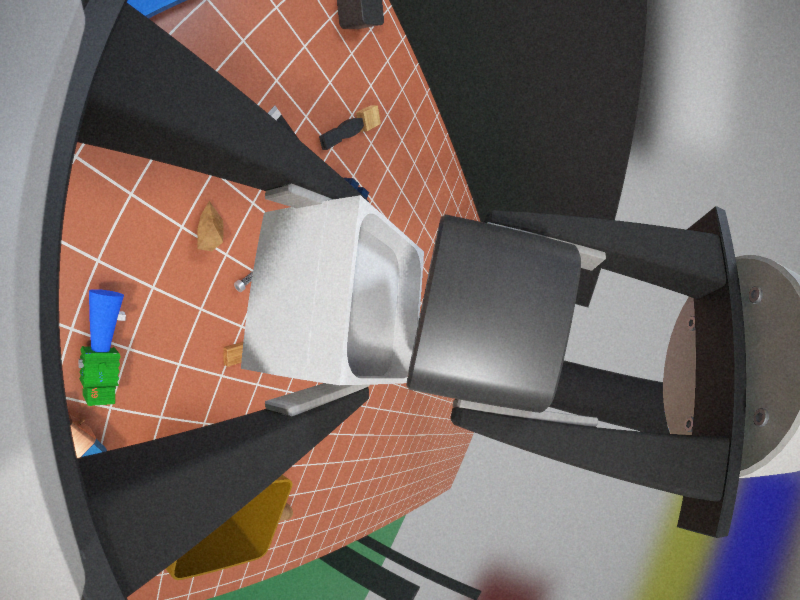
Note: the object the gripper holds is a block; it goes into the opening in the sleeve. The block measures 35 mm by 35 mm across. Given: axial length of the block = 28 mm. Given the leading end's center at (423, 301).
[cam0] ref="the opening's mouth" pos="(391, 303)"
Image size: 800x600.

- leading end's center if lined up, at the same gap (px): (427, 303)
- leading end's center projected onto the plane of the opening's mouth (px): (386, 301)
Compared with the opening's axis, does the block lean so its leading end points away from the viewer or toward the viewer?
toward
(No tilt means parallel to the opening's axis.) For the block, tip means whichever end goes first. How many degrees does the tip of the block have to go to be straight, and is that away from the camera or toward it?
21°, away from the camera
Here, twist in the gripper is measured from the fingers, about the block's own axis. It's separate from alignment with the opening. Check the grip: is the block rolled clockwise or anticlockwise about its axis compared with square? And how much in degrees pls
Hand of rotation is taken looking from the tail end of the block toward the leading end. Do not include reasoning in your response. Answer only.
18 degrees anticlockwise
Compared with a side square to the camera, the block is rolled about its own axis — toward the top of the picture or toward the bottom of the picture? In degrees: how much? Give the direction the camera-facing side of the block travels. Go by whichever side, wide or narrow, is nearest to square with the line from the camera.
0 degrees
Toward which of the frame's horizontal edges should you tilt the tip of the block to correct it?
Toward the bottom edge
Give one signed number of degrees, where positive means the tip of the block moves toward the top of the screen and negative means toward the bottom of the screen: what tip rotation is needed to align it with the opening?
-11
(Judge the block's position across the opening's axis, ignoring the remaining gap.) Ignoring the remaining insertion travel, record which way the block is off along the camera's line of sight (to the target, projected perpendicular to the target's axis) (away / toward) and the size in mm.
Toward, 2.9 mm
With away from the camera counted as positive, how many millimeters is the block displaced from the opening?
-2.9 mm
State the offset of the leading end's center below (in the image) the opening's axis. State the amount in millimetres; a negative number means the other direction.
-0.5
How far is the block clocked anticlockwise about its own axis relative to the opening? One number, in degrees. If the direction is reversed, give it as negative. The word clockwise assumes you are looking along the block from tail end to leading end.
8
